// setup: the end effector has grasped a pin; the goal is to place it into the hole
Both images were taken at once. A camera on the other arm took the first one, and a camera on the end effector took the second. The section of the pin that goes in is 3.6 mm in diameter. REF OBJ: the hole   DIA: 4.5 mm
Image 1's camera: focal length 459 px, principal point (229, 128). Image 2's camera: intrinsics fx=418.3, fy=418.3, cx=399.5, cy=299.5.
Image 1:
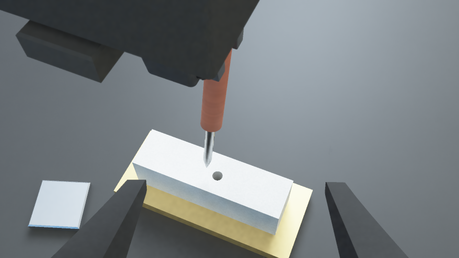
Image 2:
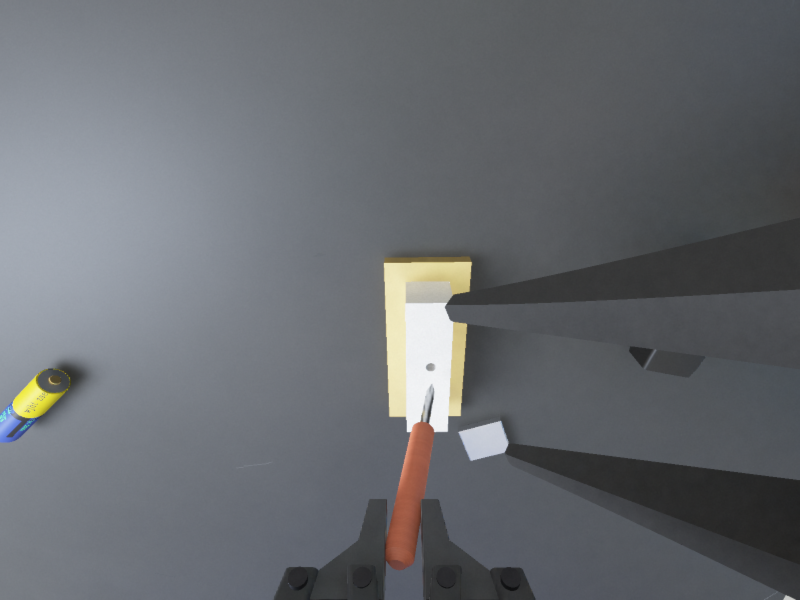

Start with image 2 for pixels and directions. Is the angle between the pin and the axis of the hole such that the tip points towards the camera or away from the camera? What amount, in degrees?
away, 3°
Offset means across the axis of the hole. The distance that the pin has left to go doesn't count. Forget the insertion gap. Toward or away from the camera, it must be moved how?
Toward the camera
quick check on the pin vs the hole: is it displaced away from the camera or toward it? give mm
away from the camera, 5 mm
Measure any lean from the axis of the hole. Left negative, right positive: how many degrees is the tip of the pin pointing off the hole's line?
10°
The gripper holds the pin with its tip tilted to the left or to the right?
The tip is tilted to the right.
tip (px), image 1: (206, 167)
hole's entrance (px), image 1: (217, 175)
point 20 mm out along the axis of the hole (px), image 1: (216, 152)
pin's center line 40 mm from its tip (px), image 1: (213, 99)
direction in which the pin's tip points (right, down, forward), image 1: [-0.10, 0.66, 0.74]
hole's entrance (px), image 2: (430, 367)
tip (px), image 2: (432, 383)
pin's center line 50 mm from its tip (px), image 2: (412, 483)
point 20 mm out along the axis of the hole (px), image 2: (434, 400)
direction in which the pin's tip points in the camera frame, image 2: [0.19, -0.44, 0.88]
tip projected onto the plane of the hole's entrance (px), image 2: (431, 376)
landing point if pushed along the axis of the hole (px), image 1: (207, 172)
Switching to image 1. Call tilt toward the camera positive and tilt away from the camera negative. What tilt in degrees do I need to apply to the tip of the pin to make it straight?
-8°
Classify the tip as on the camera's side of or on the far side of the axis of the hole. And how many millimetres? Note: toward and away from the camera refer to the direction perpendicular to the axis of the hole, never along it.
far side, 2 mm
